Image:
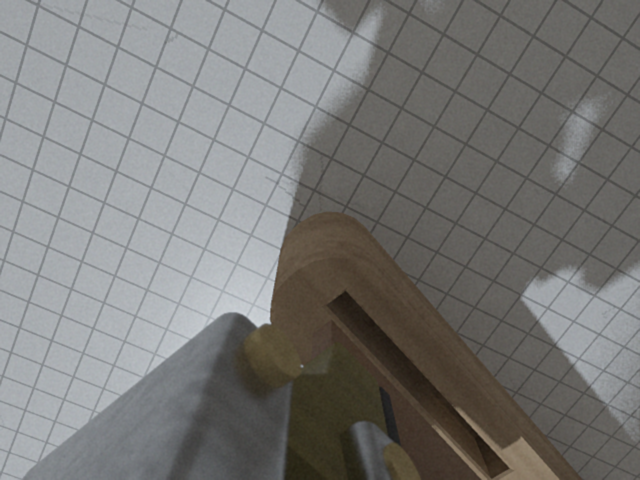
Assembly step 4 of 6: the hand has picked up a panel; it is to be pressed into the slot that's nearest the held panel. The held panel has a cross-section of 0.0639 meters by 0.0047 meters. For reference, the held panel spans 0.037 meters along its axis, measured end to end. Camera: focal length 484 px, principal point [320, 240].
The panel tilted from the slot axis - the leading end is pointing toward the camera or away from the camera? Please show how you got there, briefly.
Leading end at [422, 432]
10 mm back along its center line: [432, 469]
If it were straight, that would be at [433, 471]
The difference has a component of 2.1 px toward the camera
At about 4.06 px/mm, that's 2.1 / 4.06 = 0.5 mm
Its rear end leans asin(0.5 / 10) = 3° that way, so its leading end points away from the camera
Answer: Away

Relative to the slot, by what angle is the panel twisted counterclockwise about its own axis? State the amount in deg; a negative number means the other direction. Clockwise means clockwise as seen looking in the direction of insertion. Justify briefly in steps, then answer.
Across its leading end, its midline runs from [413, 438] to [432, 426]
Matched to the slot, that would run from [413, 438] to [432, 426]
So it's rolled about 0°
Answer: 0

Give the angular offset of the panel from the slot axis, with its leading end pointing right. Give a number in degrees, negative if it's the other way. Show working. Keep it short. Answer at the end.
Leading end at [422, 432]
10 mm back along its center line: [432, 469]
If it were straight, that would be at [433, 471]
The difference has a component of 0.8 px left
At about 5.38 px/mm, that's 0.8 / 5.38 = 0.1 mm
Its rear end leans asin(0.1 / 10) = 1° that way, so its leading end points right
Answer: 1

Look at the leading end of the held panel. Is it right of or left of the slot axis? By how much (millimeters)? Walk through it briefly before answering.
Leading end at [422, 432], slot at [425, 394]
Gap along the axis ≈ 11.8 mm
Pushed straight in, it lands at [411, 394]
Its miss has a component of 12.9 px left
Scale that way ≈ 4.39 px/mm
Offset = 12.9 / 4.39 = 2.9 mm
Answer: Left, 2.9 mm

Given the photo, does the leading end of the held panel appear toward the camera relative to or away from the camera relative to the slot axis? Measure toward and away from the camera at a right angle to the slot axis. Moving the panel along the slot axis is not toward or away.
Toward

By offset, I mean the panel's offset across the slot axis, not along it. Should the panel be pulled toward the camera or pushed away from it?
pushed
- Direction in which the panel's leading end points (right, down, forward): [0.02, -0.31, 0.95]
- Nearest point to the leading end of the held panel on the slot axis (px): [437, 432]
